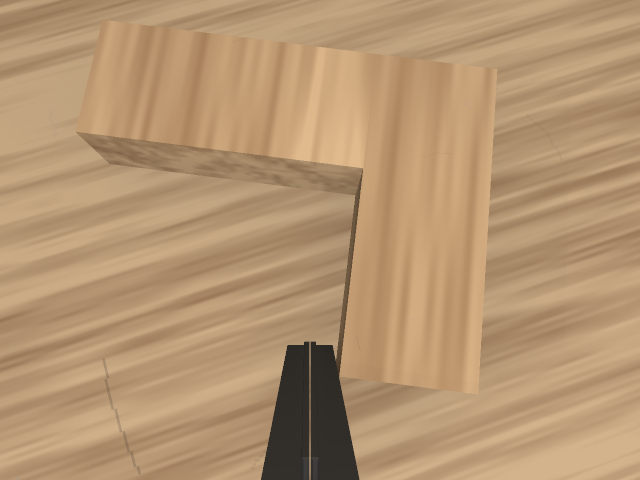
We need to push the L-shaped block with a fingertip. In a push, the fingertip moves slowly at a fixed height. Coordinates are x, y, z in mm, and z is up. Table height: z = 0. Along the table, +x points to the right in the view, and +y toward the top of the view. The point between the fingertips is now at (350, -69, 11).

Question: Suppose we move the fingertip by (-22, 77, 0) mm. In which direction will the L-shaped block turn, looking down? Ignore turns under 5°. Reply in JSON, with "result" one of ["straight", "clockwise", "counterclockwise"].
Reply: {"result": "clockwise"}

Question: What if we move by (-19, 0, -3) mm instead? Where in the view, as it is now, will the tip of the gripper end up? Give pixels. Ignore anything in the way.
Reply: (229, 362)

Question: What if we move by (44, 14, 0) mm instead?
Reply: (493, 303)

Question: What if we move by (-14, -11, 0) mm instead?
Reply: (248, 414)
